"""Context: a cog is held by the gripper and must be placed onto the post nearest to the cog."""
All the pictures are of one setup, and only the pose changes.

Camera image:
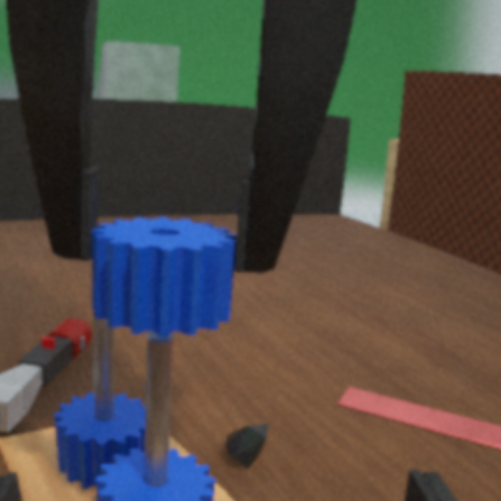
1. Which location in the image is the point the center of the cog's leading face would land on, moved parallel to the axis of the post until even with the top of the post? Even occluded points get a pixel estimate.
x=160, y=335

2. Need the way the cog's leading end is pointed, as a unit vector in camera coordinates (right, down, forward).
[-0.06, 0.94, 0.34]

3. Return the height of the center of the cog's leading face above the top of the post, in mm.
6.8 mm

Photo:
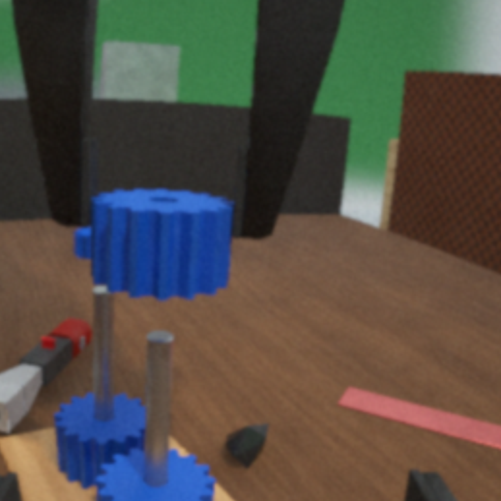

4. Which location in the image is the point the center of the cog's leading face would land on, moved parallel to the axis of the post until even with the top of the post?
x=158, y=329

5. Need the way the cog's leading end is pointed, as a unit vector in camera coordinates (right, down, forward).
[-0.06, 0.94, 0.34]

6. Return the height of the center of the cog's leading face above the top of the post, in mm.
13.9 mm

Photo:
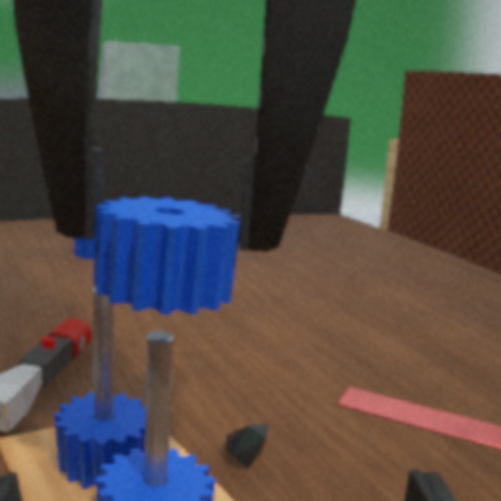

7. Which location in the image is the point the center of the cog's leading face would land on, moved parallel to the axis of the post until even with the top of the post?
x=161, y=332

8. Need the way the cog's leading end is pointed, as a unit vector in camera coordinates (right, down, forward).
[-0.10, 0.93, 0.35]

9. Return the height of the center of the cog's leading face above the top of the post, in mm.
11.7 mm

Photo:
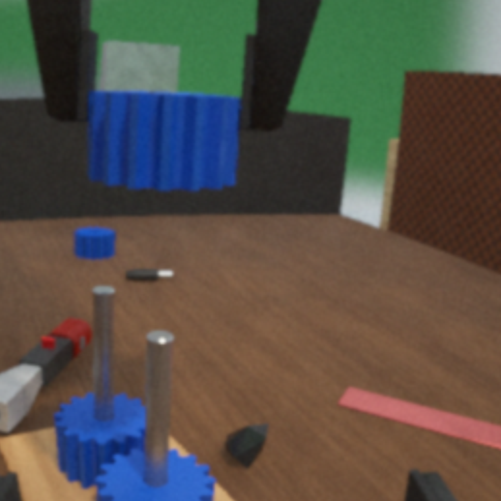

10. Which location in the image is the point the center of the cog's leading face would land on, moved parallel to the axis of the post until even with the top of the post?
x=155, y=334

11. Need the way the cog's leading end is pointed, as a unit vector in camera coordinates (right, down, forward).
[-0.06, 0.92, 0.38]

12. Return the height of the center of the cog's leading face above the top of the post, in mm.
39.5 mm
